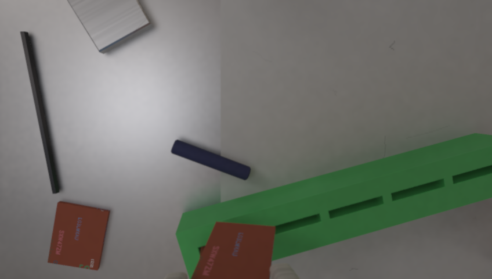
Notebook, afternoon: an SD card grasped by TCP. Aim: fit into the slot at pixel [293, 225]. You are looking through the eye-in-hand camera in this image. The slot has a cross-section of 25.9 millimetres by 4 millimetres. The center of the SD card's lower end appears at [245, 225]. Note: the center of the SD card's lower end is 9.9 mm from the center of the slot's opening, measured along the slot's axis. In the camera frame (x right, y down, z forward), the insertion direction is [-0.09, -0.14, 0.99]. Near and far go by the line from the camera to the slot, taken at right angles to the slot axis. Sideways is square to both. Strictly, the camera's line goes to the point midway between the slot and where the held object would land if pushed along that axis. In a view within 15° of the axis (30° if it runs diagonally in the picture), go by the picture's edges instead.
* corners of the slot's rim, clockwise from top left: [264, 229], [319, 213], [321, 221], [266, 237]
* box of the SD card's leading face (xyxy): [216, 221, 275, 230]
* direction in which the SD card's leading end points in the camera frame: [0.18, -0.34, 0.92]
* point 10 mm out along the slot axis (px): [299, 236]
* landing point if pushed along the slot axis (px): [243, 215]
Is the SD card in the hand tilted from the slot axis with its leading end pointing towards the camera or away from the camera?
towards
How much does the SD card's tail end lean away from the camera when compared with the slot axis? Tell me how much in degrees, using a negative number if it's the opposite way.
6
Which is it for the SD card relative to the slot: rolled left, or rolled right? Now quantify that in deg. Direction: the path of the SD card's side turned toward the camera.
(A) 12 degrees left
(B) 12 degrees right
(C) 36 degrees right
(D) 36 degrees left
B
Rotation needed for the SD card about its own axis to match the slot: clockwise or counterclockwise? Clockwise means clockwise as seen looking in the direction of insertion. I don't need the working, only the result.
counterclockwise
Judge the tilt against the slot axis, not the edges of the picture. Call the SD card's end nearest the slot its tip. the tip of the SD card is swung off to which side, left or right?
right
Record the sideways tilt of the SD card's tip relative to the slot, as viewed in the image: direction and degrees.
Right, 19°
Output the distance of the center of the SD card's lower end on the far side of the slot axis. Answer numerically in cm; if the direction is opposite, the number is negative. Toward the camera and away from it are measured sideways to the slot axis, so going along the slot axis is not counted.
-1.33
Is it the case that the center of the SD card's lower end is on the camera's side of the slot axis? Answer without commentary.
yes
